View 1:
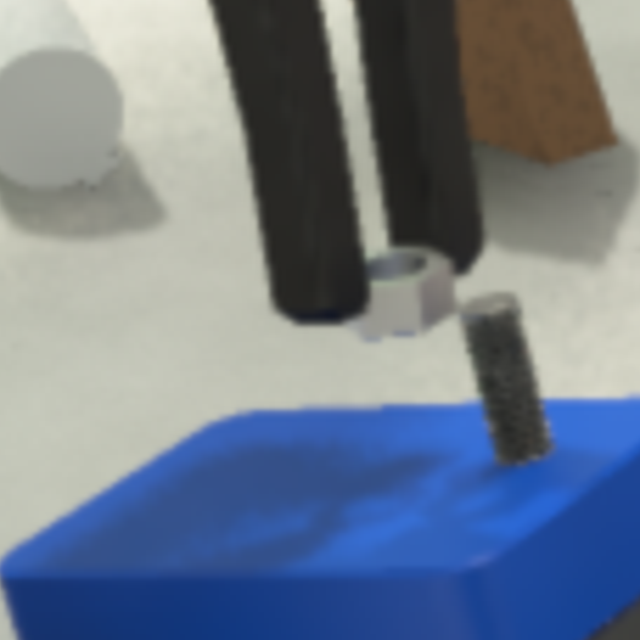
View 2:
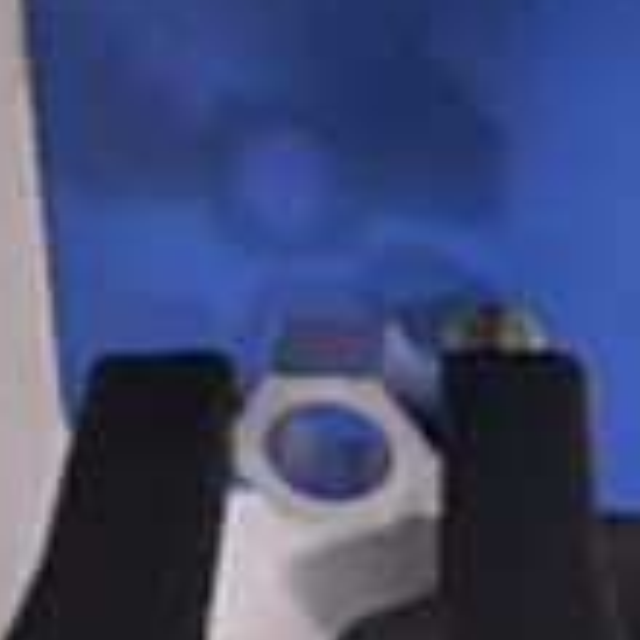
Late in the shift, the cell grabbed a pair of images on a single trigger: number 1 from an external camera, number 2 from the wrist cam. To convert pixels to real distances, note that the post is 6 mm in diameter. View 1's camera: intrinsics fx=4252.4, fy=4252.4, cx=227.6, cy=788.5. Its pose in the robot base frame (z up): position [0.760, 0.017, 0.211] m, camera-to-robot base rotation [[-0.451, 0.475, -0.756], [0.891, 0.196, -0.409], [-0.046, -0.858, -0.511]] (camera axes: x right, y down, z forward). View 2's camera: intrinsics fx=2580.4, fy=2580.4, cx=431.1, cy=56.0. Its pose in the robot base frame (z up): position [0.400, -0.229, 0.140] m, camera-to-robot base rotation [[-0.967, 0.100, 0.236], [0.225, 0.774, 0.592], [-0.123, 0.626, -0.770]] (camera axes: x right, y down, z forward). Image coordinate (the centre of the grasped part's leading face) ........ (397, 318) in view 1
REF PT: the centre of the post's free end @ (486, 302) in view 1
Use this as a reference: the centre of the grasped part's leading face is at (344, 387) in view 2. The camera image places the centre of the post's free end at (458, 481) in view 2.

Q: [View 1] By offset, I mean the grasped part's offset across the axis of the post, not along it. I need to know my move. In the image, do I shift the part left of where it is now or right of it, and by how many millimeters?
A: Right of it, 8 mm
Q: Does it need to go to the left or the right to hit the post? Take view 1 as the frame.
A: right
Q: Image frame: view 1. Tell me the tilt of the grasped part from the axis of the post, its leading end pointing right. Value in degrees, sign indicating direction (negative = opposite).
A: -7
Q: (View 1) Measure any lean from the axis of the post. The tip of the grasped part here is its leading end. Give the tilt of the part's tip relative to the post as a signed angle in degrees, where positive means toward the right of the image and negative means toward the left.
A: -7°
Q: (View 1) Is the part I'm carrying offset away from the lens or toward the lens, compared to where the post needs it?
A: It's offset toward the lens.
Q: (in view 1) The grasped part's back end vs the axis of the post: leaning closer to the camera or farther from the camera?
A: Closer
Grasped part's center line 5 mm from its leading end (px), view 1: (391, 267)
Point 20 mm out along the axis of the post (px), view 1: (433, 94)
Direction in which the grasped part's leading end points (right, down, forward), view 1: [0.14, 0.88, 0.45]
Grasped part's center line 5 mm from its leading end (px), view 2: (329, 451)
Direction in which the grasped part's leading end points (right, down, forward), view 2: [0.13, -0.53, 0.84]
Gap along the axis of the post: 1 mm
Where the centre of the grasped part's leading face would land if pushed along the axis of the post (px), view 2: (347, 379)
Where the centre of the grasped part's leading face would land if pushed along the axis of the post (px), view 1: (400, 327)
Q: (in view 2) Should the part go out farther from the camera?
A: Yes
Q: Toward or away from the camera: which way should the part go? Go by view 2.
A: Away from the camera
